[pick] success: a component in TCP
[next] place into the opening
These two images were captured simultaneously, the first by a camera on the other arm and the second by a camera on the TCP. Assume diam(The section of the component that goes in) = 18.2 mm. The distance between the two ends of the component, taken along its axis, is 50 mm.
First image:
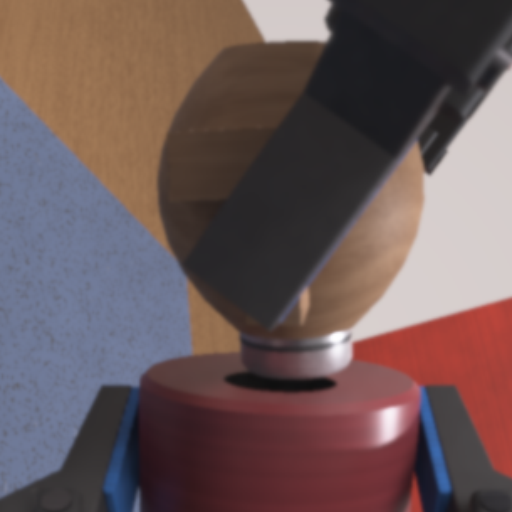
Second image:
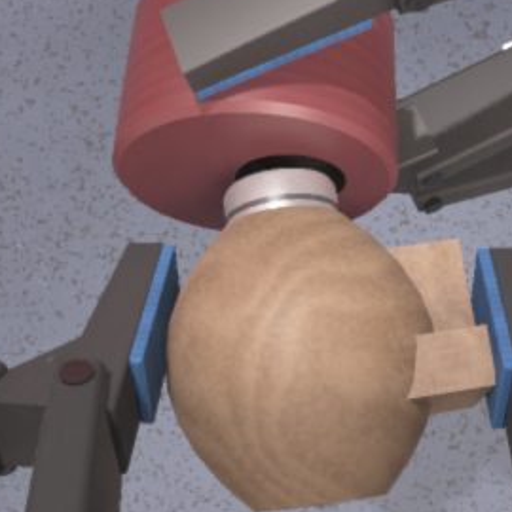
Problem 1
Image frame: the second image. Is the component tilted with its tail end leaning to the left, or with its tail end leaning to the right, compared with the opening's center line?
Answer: Right

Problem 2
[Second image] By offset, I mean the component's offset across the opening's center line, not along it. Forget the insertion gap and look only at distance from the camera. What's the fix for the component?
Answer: Move it away from the camera.

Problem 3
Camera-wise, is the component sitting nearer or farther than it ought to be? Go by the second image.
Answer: nearer

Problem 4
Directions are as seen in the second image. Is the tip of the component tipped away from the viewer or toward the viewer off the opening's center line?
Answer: Toward

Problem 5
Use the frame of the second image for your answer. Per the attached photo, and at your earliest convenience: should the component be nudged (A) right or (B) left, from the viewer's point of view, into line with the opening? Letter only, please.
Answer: A

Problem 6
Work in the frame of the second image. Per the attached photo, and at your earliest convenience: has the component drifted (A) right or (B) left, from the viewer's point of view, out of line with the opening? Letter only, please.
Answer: B
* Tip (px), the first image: [296, 361]
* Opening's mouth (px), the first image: [280, 380]
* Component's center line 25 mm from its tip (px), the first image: [291, 208]
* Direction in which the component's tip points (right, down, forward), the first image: [0.03, 0.95, 0.32]
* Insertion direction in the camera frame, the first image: [-0.04, 0.98, 0.18]
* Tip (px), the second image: [279, 190]
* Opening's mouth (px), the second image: [290, 180]
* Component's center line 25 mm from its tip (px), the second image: [298, 341]
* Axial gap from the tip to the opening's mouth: 0.30 cm
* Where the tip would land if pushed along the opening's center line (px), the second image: [279, 174]
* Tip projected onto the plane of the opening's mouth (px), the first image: [295, 379]

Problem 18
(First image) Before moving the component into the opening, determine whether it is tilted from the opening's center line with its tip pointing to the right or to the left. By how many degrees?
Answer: Right, 4.3°
